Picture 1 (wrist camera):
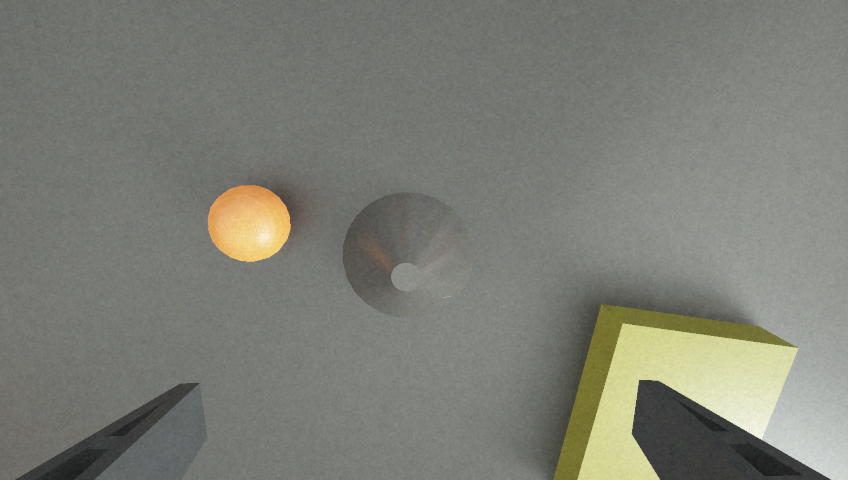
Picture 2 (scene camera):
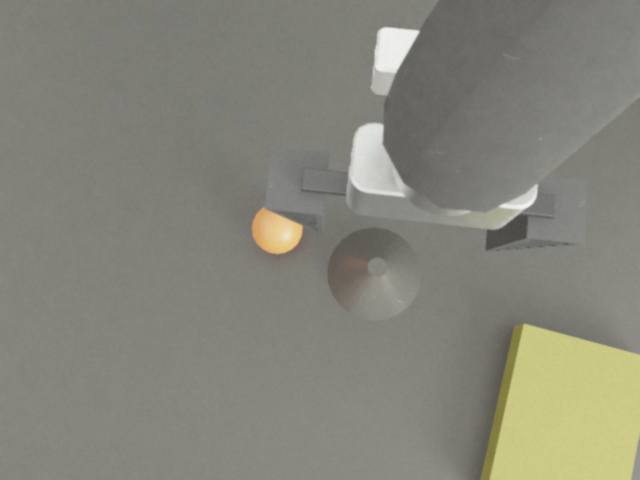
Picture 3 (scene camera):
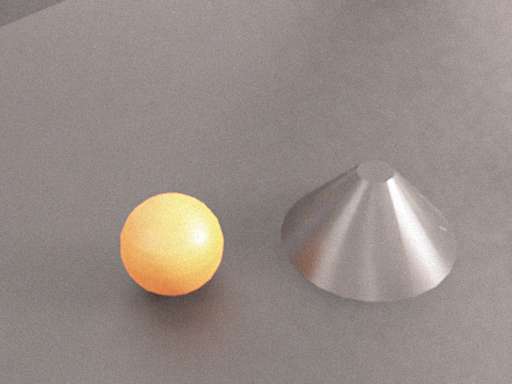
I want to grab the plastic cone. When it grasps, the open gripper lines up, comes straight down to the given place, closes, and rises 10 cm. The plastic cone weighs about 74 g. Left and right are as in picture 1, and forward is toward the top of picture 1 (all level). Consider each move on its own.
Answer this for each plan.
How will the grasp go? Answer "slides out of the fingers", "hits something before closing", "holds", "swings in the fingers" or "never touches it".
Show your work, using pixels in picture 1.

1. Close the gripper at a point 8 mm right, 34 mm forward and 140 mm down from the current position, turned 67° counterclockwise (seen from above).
Open fingertips: (398, 279) and (474, 103)
Their height above the table: 20 mm
Way in: a finger hits the plastic cone at (398, 290).
Answer: hits something before closing

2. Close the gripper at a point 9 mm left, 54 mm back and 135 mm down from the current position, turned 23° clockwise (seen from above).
Open fingertips: (319, 311) and (485, 375)
Their height above the table: 26 mm
Way in: clear.
Between the pads: nothing. They close 17 mm to the side of it.
Answer: never touches it
